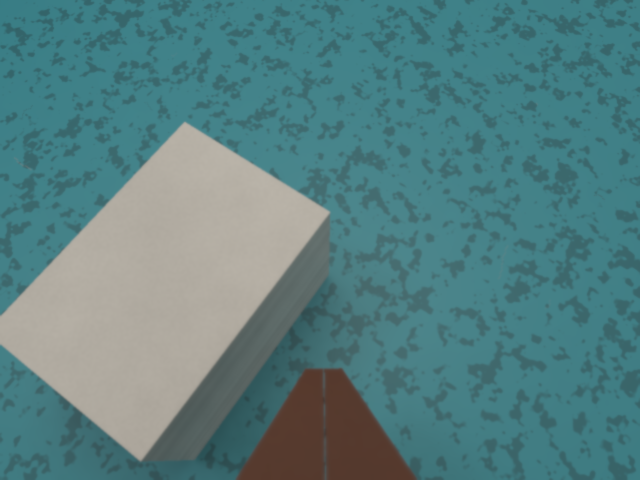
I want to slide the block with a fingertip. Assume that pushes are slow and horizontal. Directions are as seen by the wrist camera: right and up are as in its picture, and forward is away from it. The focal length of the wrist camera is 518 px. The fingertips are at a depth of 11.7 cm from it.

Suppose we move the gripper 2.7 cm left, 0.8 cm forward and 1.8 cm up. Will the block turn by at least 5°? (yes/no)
no
